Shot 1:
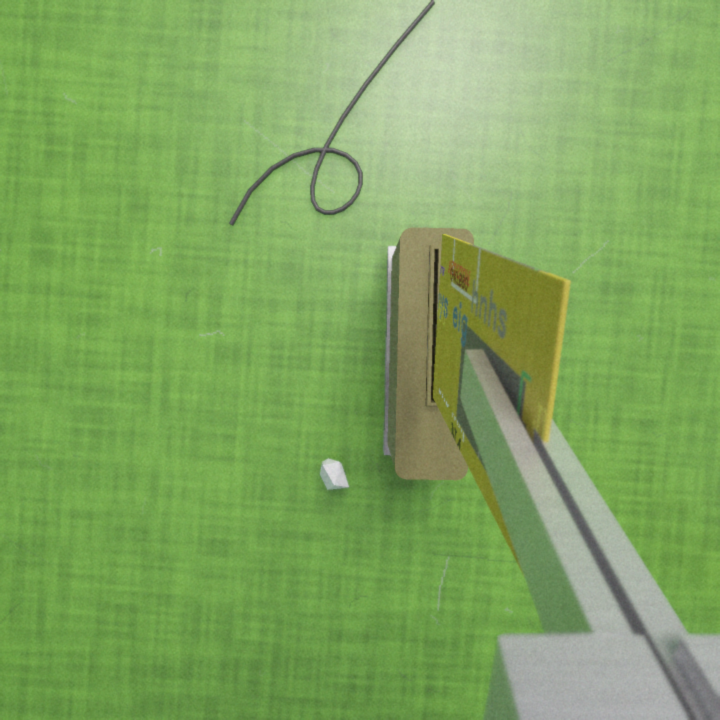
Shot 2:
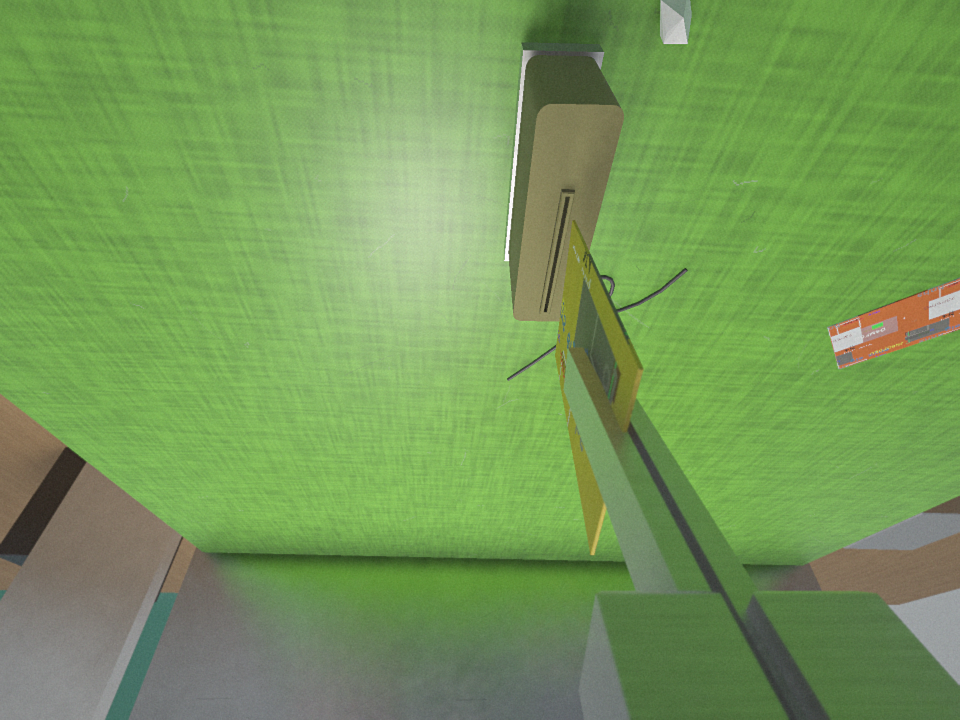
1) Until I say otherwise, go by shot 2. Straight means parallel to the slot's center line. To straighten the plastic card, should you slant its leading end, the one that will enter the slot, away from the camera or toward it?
toward
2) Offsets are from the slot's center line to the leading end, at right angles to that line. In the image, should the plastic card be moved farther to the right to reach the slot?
No
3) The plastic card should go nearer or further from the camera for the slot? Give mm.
Nearer, 1.9 mm.
